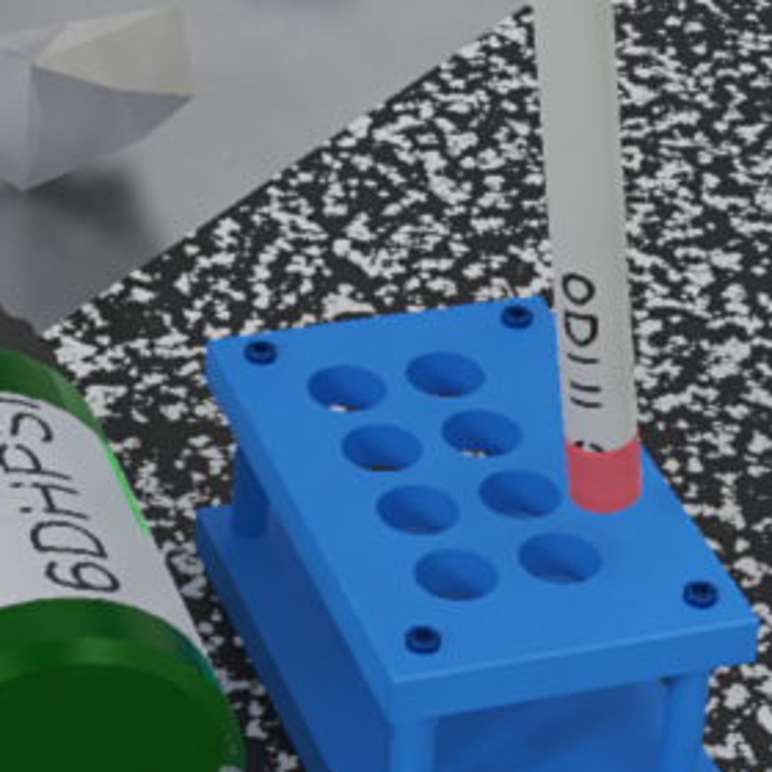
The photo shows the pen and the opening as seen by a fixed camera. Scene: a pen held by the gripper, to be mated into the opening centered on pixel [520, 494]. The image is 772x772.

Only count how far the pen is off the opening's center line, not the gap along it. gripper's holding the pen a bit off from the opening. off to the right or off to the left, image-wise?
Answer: to the right
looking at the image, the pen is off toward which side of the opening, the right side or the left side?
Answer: the right side
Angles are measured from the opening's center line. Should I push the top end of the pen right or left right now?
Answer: Right
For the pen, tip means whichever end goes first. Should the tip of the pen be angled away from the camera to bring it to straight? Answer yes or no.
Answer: no
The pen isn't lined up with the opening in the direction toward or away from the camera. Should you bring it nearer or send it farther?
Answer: Farther
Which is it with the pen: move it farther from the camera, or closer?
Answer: Move it farther from the camera, 8.5 mm.
